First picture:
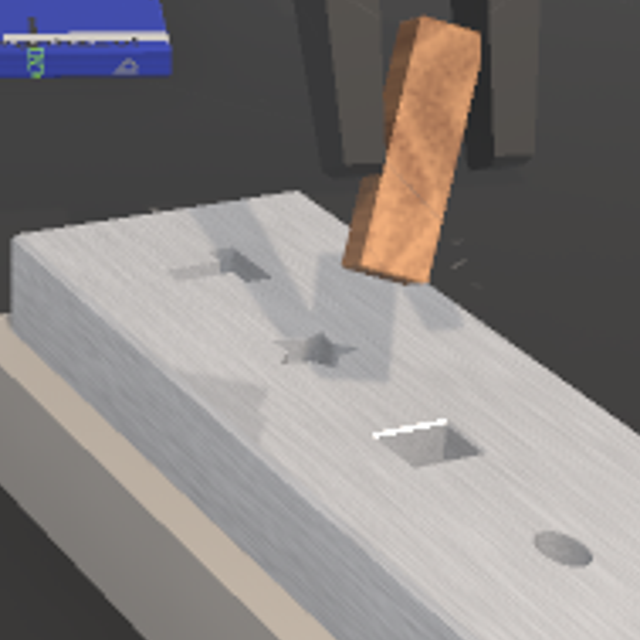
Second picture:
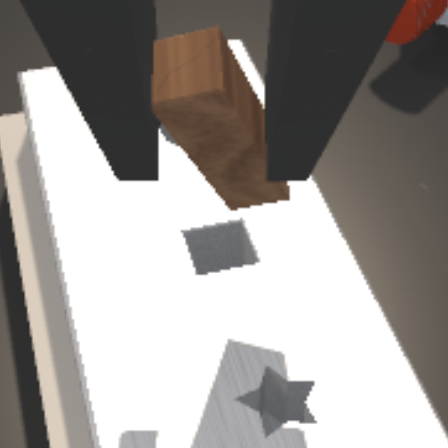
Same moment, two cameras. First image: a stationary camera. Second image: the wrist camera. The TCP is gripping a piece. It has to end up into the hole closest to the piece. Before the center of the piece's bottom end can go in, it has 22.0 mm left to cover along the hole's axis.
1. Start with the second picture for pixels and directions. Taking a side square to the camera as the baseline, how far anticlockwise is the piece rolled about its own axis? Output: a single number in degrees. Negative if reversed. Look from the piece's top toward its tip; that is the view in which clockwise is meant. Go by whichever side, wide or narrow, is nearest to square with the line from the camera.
-25
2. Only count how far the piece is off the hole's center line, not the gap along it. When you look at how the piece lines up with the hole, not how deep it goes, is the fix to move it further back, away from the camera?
Yes
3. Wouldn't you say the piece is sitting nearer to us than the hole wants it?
Yes
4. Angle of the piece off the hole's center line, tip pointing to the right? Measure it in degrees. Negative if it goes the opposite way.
17
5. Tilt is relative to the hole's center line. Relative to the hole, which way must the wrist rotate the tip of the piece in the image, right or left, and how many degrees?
Left, 17 degrees
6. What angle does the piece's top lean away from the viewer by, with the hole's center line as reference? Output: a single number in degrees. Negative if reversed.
-24
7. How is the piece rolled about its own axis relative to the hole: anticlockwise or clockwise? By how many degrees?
Clockwise, 15°
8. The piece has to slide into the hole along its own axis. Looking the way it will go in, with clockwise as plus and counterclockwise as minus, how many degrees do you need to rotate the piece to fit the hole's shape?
-15°
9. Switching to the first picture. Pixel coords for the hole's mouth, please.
(430, 443)
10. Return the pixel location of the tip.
(383, 276)
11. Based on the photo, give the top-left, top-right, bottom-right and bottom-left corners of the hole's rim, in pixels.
(375, 434), (445, 420), (485, 452), (414, 466)
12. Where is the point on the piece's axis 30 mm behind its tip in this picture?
(434, 63)
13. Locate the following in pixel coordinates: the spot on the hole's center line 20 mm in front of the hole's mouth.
(436, 306)
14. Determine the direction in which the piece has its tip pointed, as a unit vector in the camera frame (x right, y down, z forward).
[-0.24, 0.95, -0.19]
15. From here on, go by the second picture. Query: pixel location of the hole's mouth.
(220, 246)
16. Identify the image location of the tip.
(258, 178)
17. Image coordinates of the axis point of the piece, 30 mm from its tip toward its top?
(196, 85)
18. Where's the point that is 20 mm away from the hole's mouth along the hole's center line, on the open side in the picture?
(220, 160)
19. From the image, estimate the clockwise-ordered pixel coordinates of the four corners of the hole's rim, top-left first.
(183, 230), (241, 219), (259, 261), (198, 274)
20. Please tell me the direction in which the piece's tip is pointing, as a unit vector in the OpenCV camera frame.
[0.29, 0.39, 0.88]
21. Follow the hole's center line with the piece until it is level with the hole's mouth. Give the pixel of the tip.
(254, 273)
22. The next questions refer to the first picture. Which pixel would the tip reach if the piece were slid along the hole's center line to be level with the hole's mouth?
(377, 425)
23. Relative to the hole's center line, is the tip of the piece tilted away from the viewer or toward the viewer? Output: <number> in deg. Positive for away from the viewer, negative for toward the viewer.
-27
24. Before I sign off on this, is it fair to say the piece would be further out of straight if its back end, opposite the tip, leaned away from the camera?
Yes
